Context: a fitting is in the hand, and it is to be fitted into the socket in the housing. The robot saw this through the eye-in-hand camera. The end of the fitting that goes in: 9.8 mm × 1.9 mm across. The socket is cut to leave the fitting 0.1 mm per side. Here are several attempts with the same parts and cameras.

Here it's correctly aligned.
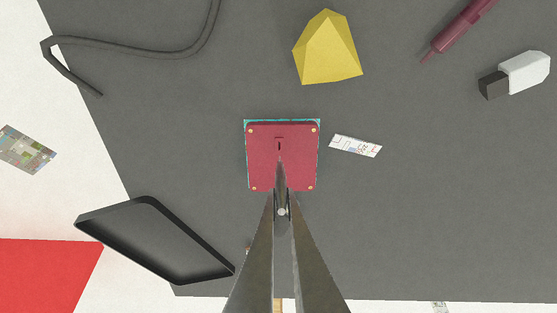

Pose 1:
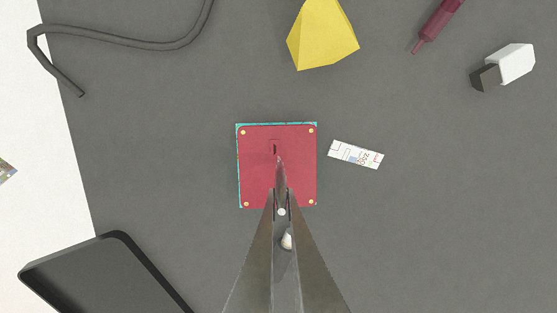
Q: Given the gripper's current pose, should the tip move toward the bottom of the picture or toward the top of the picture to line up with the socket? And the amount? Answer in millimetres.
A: 9.1 mm up
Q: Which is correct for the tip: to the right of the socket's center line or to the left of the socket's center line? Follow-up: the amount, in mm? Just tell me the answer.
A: 4.5 mm right
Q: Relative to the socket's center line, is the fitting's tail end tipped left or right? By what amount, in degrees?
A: 3° left

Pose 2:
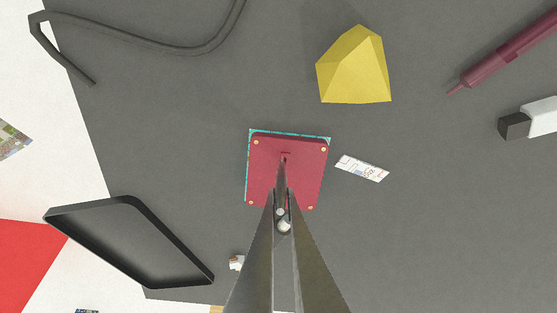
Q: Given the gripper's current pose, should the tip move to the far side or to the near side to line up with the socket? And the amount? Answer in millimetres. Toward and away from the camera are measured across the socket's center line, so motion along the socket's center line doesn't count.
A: 4.6 mm to the far side
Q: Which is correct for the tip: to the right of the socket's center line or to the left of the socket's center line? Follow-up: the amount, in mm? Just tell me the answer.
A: 2.6 mm left
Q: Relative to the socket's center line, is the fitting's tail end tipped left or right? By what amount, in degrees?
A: 2° left

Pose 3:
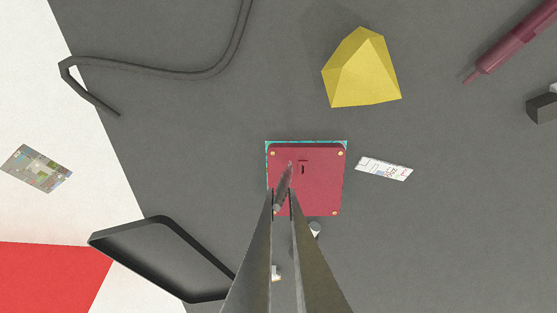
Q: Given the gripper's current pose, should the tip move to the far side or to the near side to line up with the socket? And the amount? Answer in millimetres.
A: 7.5 mm to the far side
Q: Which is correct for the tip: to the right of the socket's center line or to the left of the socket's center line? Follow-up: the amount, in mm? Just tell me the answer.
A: 11.1 mm left
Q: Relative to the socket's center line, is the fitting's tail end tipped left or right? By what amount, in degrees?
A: 7° left

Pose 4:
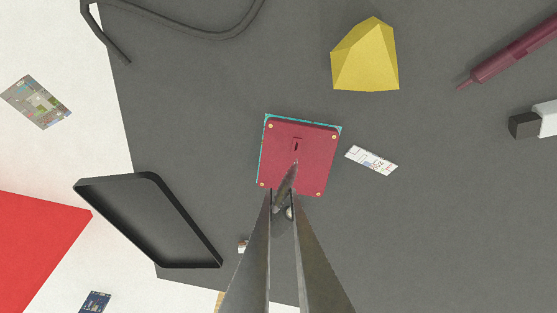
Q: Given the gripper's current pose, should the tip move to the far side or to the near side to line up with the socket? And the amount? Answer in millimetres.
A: 4.1 mm to the near side
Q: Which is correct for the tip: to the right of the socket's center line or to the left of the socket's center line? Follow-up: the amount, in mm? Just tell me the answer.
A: 1.0 mm right
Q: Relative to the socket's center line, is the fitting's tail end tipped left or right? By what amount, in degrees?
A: 11° left

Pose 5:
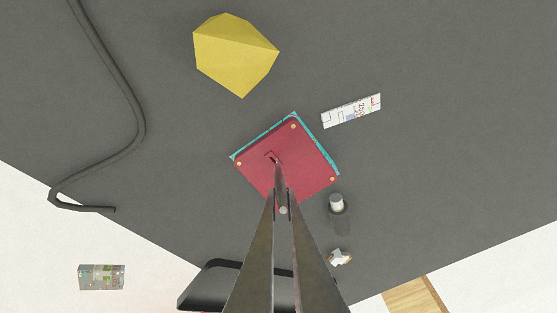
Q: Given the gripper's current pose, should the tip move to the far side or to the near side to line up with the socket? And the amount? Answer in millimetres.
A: 1.1 mm to the far side
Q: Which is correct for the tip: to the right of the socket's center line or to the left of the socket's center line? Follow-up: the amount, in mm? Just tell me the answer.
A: 3.5 mm right
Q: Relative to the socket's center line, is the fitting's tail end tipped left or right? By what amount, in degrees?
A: 2° right
